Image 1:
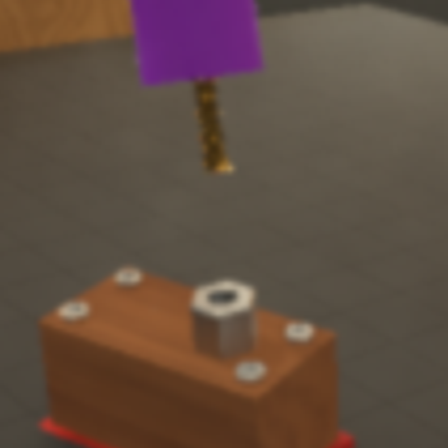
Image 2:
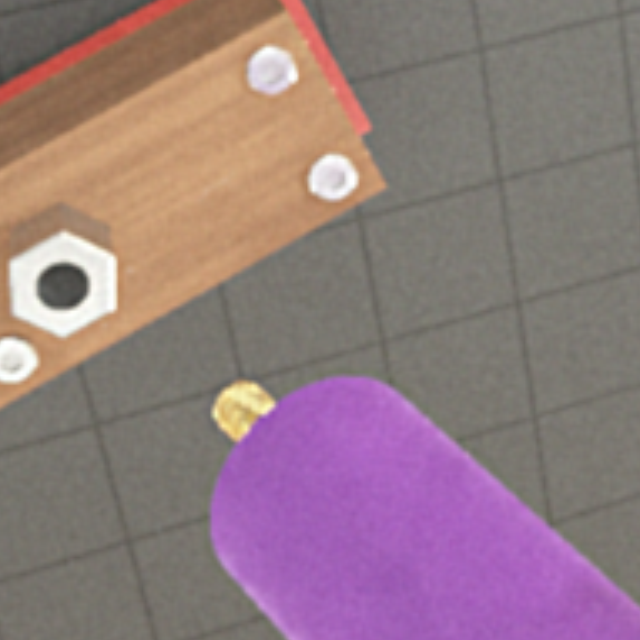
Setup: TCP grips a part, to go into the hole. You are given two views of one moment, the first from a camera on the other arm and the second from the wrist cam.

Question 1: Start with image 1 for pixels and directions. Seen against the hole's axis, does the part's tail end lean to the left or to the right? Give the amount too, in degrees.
left, 4°

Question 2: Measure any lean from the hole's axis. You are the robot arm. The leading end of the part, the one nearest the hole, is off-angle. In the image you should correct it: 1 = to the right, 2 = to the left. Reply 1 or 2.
2

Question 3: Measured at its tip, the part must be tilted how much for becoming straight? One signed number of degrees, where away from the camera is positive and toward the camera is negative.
+19°

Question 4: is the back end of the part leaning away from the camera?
yes

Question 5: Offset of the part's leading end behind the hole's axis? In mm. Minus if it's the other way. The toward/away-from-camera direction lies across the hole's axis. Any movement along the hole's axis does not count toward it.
20.4

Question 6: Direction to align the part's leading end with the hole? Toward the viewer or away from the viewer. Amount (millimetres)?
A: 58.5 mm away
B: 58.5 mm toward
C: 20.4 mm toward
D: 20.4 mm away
C
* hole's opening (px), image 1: (223, 297)
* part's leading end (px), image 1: (216, 170)
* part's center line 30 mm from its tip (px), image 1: (196, 29)
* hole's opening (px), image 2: (63, 286)
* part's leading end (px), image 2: (237, 403)
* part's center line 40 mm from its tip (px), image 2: (418, 584)
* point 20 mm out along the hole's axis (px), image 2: (69, 359)
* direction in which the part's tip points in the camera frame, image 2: [-0.58, -0.32, 0.75]
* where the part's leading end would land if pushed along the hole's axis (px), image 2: (219, 334)
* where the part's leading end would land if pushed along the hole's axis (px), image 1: (222, 251)
